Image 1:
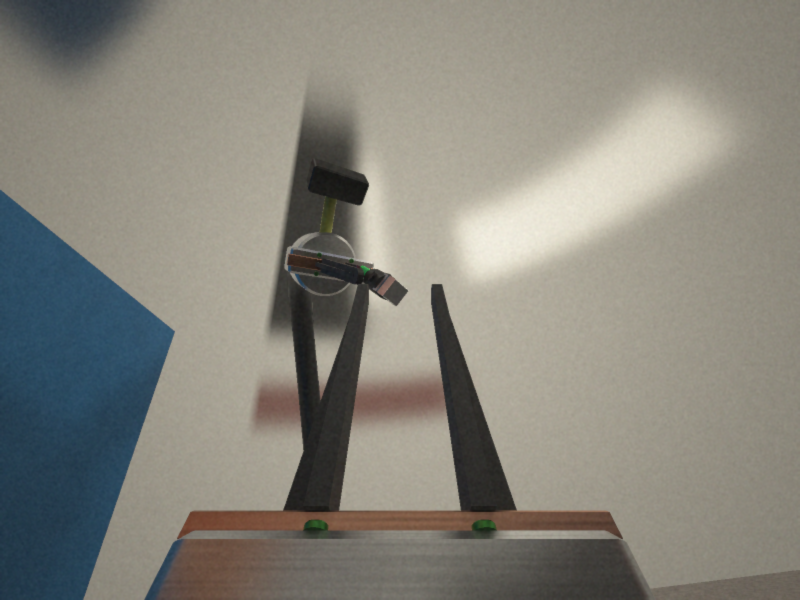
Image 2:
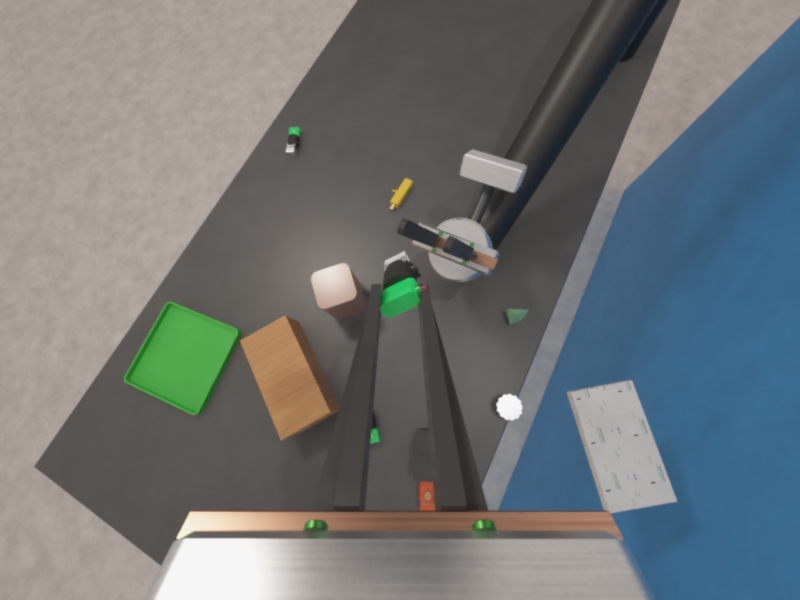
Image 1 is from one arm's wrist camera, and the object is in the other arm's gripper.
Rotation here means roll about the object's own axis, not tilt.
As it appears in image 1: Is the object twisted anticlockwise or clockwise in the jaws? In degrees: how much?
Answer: 28° clockwise
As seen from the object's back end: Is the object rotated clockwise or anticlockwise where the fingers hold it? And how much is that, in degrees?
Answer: 28° anticlockwise
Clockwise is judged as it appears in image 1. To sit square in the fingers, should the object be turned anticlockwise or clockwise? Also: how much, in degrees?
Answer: 28° anticlockwise
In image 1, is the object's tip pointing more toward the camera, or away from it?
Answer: Toward
